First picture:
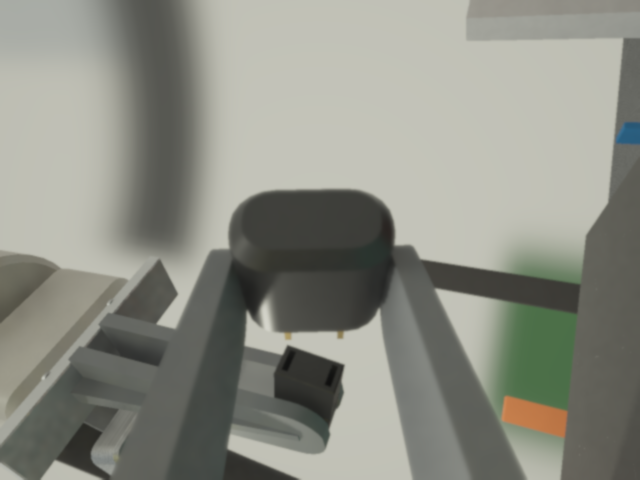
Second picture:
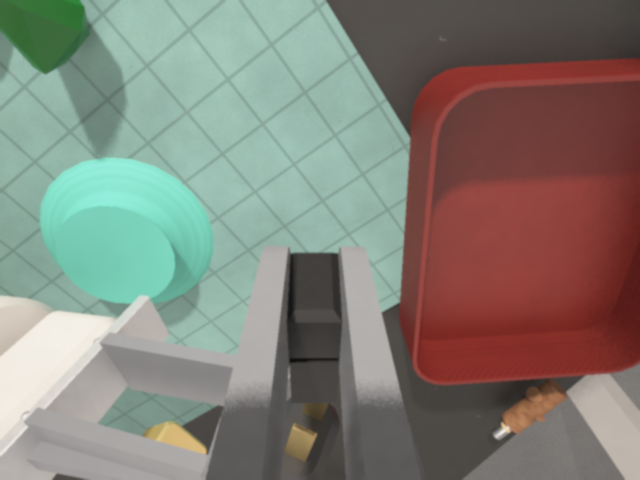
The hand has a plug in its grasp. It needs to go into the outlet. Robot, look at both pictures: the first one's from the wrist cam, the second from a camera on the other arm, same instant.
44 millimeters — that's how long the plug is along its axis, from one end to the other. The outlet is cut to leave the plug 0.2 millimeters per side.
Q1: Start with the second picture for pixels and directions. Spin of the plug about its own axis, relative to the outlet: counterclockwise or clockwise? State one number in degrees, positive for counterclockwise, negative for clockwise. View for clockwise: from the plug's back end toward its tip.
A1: +21
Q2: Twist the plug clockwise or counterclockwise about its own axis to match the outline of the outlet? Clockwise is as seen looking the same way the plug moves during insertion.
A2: Clockwise
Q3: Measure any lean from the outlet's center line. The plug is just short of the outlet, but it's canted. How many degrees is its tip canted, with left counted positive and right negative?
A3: -10°
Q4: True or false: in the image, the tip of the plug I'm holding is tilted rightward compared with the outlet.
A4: True
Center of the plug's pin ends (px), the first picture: [314, 328]
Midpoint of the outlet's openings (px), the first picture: [309, 367]
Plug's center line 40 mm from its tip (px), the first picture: [311, 232]
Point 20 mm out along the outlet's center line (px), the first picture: [313, 326]
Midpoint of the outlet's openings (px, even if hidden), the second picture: [313, 368]
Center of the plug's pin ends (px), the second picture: [313, 408]
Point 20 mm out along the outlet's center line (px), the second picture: [313, 410]
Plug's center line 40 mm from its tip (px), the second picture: [290, 469]
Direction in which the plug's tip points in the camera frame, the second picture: [0.19, -0.73, -0.65]
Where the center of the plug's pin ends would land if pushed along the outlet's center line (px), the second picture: [313, 367]
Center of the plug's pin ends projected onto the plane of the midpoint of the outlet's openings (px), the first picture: [310, 368]
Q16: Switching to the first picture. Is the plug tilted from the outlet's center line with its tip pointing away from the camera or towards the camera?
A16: Away
